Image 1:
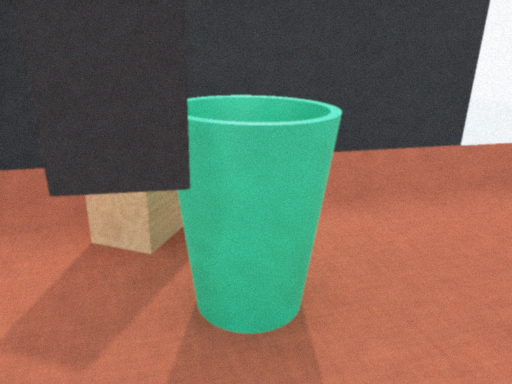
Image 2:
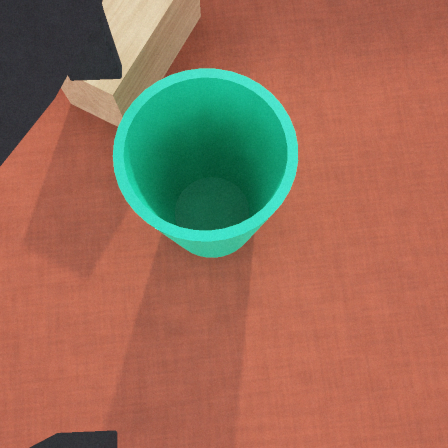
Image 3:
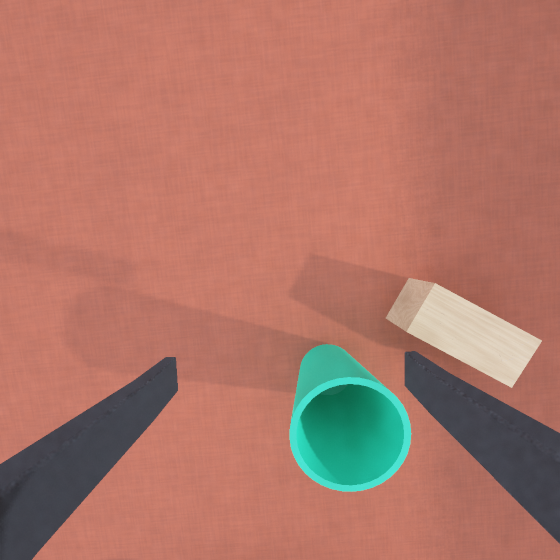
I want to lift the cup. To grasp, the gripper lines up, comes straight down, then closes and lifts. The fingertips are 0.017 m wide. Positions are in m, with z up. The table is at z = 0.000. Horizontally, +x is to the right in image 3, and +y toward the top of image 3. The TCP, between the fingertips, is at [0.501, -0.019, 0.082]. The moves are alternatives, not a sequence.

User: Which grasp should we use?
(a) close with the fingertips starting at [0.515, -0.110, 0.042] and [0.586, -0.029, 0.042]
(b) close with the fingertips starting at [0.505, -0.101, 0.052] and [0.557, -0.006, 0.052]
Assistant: (b)

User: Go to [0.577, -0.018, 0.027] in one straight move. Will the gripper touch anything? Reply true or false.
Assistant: true

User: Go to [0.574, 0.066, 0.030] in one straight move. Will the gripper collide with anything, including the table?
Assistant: No
